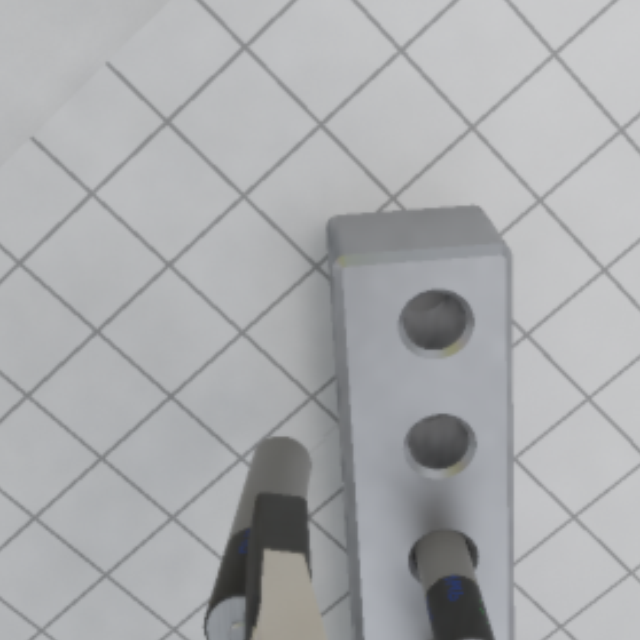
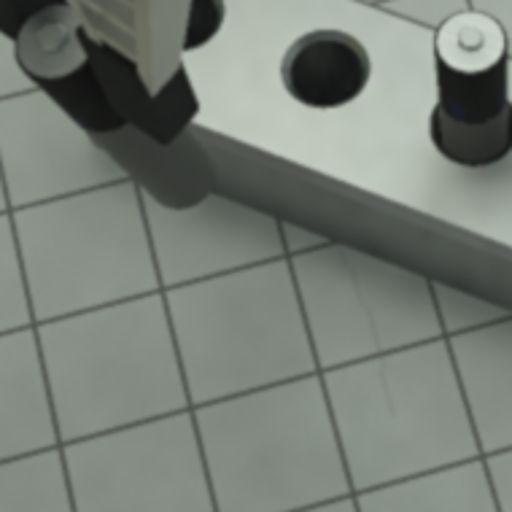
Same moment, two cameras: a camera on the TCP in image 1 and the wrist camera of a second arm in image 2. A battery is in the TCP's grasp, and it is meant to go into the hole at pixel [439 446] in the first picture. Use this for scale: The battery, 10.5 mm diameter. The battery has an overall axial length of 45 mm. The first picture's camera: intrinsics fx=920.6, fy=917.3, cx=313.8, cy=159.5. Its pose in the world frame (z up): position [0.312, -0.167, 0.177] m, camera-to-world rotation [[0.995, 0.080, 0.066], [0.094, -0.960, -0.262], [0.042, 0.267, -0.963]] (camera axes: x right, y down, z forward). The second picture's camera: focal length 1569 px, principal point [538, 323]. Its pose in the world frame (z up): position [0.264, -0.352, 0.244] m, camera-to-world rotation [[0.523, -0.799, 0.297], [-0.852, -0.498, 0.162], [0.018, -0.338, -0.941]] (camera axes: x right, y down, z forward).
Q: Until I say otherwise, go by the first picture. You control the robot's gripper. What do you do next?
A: Tilt the battery's rear end 6 degrees right and 7 degrees to the far side, pivoting on its leading end. Shift the battery 2.9 cm right and 1.0 cm to the far side. Then guide it straight in.
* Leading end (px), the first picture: [282, 462]
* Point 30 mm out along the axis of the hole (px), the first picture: [472, 553]
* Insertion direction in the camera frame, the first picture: [-0.04, -0.27, 0.96]
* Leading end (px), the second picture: [183, 176]
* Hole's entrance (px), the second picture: [325, 68]
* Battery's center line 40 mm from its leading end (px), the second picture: [69, 55]
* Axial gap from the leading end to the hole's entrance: 1.2 cm
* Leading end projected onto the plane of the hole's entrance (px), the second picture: [198, 210]
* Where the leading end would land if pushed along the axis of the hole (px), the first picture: [281, 425]
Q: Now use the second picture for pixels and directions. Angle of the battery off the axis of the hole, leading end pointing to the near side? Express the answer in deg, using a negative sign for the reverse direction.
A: -1
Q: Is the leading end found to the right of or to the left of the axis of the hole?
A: Left
